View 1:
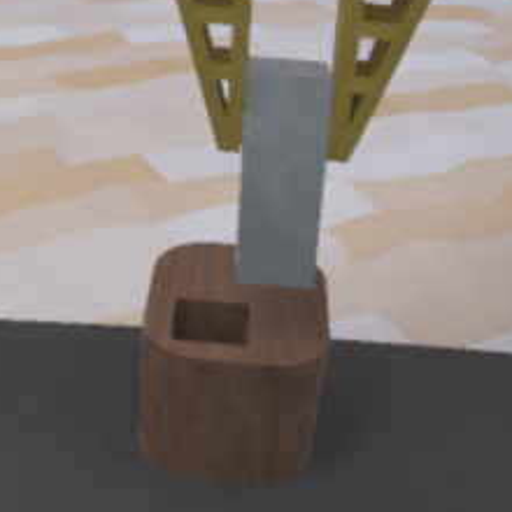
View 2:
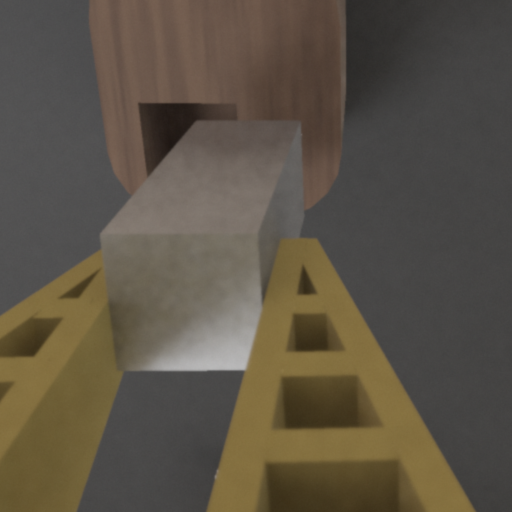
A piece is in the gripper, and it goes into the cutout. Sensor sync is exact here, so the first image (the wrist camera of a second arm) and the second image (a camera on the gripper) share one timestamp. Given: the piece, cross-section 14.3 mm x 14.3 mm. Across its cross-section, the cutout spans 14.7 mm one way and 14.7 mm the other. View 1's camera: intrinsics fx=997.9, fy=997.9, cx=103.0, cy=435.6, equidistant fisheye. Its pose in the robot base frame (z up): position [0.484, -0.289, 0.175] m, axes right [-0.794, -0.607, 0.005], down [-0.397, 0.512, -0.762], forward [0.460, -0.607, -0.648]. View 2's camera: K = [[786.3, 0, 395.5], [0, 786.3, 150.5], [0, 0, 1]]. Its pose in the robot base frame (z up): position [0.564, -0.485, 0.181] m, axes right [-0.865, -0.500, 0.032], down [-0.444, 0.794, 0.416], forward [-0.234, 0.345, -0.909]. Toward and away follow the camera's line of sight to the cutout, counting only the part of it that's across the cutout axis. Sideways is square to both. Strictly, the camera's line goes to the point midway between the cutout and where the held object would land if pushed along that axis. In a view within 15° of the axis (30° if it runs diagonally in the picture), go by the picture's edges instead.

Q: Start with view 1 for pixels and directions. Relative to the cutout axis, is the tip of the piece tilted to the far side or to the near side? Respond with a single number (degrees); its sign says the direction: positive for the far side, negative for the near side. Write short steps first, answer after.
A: Tip at (273, 269)
30 mm back along its center line: (285, 113)
If it were straight, that would be at (289, 120)
The difference has a component of 7.4 px to the far side
At about 2.1 px/mm, that's 7.4 / 2.1 = 3.5 mm
Its rear end leans asin(3.5 / 30) = 7° that way, so its tip points to the near side
Answer: -7
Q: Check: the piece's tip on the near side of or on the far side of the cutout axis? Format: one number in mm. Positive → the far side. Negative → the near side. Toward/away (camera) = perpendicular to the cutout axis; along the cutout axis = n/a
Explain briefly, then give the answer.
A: View 1: tip at (273, 269), cutout at (210, 321)
View 2: tip at (251, 169), cutout at (191, 147)
Let g be the gap along the axis, d the offset away from view 1's camera, and s the offset to the right in view 1
s ≈ 10.8 mm
In view 1 it looks 10.6 mm out along the axis: 0.83 g + 0.55 d - 0.02 s = 10.6
In view 2 it looks -0.7 mm out along the axis: 0.46 g - 0.79 d - 0.4 s = -0.7
Solving: g = 11.6 mm, d = 2.2 mm
Answer: +2.2
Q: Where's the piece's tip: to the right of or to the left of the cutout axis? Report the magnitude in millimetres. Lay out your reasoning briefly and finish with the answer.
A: Tip at (273, 269), cutout at (210, 321)
Gap along the axis ≈ 11.6 mm
Pushed straight in, it lands at (267, 321)
Its miss has a component of 56.4 px right
Scale that way ≈ 5.21 px/mm
Offset = 56.4 / 5.21 = 10.8 mm
Answer: 10.8 mm right
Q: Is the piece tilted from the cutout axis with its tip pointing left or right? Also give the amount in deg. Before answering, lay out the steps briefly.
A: Tip at (273, 269)
30 mm back along its center line: (285, 113)
If it were straight, that would be at (289, 120)
The difference has a component of 4.0 px left
At about 5.8 px/mm, that's 4.0 / 5.8 = 0.7 mm
Its rear end leans asin(0.7 / 30) = 1° that way, so its tip points right
Answer: 1° right
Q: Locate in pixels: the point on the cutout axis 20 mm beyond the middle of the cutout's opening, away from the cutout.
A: (217, 229)
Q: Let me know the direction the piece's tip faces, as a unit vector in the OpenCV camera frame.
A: [0.00, 0.83, 0.55]
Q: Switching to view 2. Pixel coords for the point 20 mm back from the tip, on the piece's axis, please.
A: (223, 226)
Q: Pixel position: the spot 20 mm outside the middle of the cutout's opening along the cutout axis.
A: (160, 210)
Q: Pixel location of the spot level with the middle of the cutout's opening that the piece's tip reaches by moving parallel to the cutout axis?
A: (261, 136)
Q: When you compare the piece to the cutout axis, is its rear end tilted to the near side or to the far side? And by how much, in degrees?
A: 6° to the near side
